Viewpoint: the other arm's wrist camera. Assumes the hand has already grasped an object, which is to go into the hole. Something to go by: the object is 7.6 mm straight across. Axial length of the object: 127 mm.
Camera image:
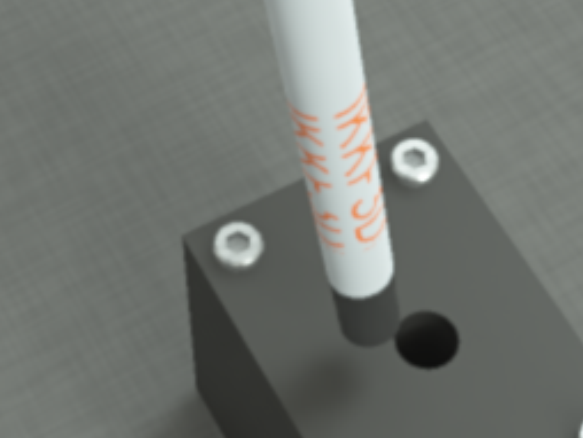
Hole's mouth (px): [426, 340]
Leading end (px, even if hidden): [370, 324]
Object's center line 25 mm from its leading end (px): [348, 207]
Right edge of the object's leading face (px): [392, 327]
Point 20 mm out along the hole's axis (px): [446, 265]

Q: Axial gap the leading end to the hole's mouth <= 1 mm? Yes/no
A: No
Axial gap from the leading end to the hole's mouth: 6.5 mm
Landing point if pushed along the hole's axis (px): [366, 347]

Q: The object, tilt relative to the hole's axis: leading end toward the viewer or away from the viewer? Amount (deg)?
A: 2° toward

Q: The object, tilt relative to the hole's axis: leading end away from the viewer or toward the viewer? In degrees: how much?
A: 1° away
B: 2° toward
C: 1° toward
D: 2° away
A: B

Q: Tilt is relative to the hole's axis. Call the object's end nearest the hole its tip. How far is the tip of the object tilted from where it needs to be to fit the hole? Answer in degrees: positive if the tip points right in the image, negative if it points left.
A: +11°

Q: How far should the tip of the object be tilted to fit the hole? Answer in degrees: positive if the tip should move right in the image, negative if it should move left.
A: -11°

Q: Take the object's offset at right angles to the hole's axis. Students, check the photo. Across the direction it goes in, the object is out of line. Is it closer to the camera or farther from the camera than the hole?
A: Closer
